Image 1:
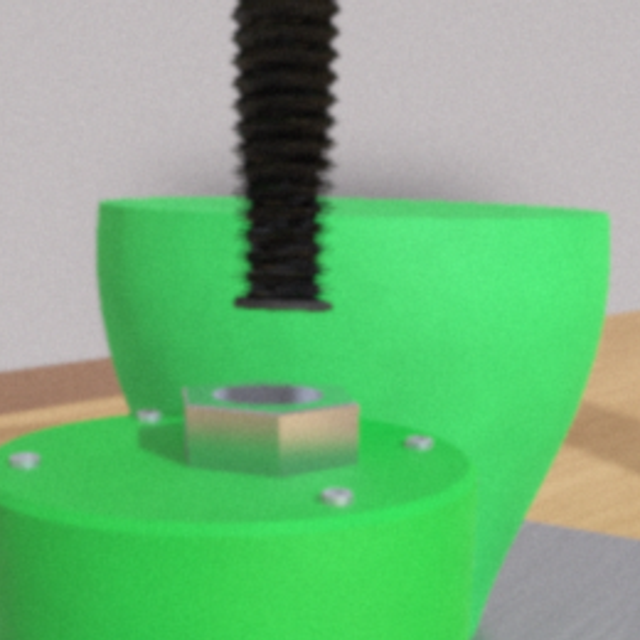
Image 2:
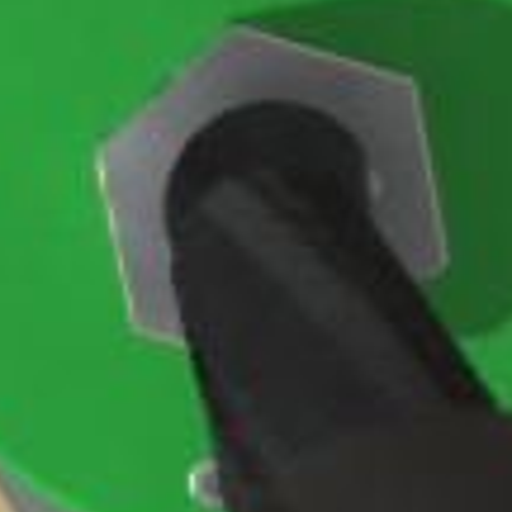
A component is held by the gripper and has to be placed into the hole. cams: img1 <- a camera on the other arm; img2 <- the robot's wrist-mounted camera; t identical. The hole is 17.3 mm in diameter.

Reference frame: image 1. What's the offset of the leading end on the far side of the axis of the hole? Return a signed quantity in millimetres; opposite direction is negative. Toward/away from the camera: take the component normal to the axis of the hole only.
0.9
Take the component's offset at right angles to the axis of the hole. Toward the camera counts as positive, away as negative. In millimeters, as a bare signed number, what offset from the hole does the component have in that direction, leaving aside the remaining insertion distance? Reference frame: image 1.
-0.9
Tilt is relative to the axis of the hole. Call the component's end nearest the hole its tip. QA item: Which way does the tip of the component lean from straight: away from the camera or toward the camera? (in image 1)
The tip leans 5° toward the camera.
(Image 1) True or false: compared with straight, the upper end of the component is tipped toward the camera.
False
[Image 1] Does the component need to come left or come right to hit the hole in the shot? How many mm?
Left, 2.3 mm
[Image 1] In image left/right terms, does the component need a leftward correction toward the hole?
Yes
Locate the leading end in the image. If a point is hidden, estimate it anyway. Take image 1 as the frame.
x=282, y=309
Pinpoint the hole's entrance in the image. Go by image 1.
x=268, y=394
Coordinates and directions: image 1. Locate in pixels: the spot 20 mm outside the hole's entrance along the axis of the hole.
x=266, y=258
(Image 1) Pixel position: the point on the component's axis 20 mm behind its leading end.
x=284, y=167
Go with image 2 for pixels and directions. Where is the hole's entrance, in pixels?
x=270, y=208
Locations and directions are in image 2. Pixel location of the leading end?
x=273, y=263
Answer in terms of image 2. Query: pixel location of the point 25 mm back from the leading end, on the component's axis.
x=307, y=341
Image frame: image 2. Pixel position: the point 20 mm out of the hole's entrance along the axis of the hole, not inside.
x=277, y=245
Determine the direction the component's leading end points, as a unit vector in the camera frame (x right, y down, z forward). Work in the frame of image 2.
[0.06, -0.31, 0.95]
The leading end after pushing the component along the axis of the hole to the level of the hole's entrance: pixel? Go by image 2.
x=269, y=238
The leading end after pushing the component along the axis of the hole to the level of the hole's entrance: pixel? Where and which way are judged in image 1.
x=283, y=393
